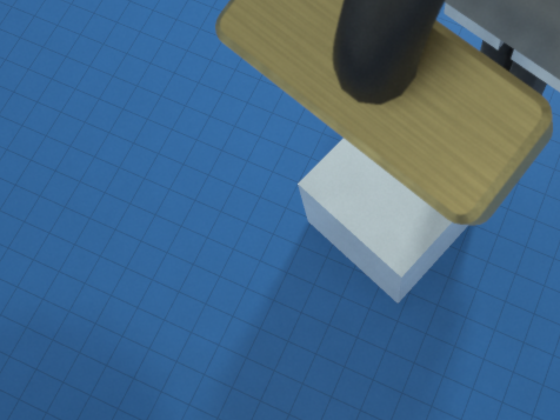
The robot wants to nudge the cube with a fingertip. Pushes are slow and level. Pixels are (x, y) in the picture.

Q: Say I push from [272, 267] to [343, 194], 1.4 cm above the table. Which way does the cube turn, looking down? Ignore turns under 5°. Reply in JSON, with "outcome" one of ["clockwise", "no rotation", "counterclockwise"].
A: {"outcome": "clockwise"}
